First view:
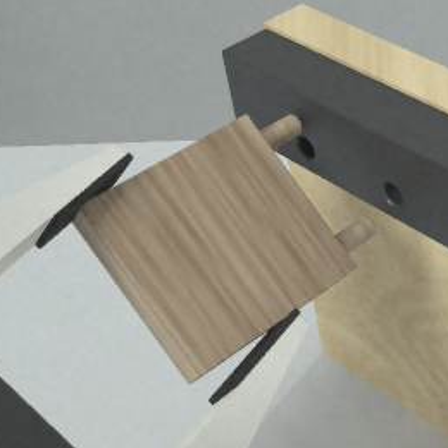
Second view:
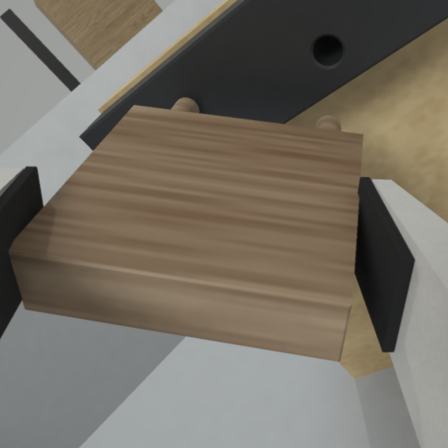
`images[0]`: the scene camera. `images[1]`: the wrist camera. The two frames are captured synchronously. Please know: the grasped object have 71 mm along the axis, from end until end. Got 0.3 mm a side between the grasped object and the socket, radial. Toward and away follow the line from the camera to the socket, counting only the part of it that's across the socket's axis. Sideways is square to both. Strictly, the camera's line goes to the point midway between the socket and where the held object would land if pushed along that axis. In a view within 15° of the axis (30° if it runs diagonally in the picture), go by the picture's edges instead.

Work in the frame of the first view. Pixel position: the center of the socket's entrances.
[347, 170]
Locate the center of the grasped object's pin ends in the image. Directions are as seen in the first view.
[333, 174]
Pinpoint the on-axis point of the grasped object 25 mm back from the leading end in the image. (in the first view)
[268, 214]
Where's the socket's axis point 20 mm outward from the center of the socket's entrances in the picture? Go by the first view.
[296, 202]
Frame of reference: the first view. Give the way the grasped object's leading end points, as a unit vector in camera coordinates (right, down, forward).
[0.67, -0.48, 0.57]
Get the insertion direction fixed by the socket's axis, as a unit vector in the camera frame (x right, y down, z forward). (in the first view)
[0.67, -0.48, 0.57]
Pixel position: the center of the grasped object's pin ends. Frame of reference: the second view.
[257, 117]
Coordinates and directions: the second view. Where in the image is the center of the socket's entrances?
[267, 93]
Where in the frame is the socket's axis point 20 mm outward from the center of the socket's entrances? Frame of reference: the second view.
[252, 128]
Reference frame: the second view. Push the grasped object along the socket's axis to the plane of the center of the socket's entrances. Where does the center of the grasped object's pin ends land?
[258, 115]
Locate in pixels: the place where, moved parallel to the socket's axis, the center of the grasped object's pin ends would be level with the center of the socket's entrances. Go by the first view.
[335, 172]
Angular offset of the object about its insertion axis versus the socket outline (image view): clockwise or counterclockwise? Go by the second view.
clockwise
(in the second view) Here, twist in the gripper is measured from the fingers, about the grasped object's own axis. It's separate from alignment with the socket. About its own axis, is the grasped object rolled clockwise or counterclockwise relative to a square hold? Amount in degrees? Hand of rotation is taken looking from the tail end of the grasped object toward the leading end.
1.0° counterclockwise
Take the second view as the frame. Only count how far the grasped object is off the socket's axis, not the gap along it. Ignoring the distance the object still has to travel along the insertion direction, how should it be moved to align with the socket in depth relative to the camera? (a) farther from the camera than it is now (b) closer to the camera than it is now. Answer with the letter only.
b
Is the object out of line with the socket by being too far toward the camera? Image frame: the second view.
No
